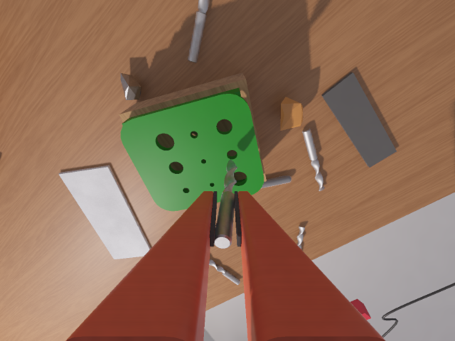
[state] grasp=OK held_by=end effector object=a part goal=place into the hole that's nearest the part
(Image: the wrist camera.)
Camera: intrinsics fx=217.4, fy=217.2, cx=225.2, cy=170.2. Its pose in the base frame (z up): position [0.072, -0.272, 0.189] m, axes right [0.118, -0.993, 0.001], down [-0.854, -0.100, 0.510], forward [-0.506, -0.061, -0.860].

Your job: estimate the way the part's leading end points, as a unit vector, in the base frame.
[-0.05, -0.09, -0.99]
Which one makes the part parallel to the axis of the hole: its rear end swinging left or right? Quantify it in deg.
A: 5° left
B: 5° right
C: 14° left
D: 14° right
B
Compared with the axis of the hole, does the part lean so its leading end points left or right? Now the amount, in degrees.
Right, 5°
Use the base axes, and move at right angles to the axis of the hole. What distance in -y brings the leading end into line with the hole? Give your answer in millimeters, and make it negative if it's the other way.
0
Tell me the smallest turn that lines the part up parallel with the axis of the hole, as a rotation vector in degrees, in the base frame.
[5, -3, 0]
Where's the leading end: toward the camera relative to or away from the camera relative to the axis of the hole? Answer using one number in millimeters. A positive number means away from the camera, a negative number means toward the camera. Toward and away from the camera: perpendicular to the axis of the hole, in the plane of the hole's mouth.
+3
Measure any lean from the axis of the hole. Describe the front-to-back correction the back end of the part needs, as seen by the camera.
Leaning away from the camera
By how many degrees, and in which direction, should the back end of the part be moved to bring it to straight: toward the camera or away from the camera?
4°, away from the camera
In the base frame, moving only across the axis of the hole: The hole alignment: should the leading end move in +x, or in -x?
+x
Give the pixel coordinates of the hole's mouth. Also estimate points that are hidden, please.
(232,154)
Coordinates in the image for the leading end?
(232,163)
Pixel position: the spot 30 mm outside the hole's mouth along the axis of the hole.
(233,177)
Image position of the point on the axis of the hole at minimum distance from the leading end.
(232,159)
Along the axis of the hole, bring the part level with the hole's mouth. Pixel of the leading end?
(232,158)
